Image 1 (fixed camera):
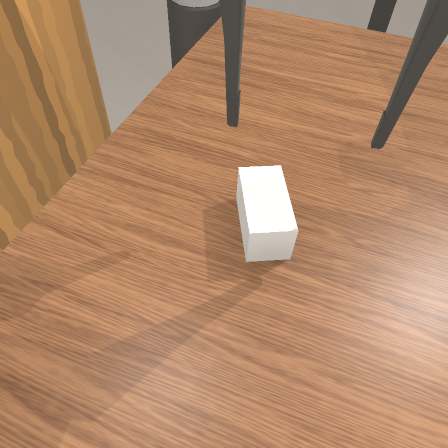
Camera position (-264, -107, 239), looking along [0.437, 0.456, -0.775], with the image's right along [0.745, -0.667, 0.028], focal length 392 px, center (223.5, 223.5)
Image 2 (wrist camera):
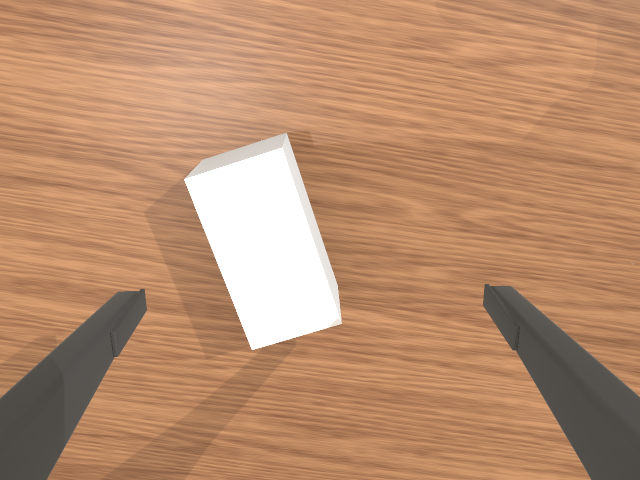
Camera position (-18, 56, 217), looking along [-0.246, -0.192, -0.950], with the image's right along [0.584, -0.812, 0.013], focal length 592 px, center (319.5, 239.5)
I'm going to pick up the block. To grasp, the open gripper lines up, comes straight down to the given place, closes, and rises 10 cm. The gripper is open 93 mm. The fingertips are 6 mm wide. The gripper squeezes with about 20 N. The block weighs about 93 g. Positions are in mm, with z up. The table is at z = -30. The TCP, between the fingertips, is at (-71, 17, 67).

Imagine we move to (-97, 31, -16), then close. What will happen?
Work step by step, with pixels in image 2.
Open fingertips: (139, 247) and (363, 244)
Their height above the table: 14 mm
Way in: clear.
The fingers overlap it by 25 mm from their tips.
Width at the pads: 39 mm
Once gripped, the pads press on it about 15° from head-on.
Weight: about 93 g
Center of mass: (269, 238), 5 mm horizontally from the middle of where it's gripped
The pads can hold that.
Answer: It's held firmly, and lifts cleanly.
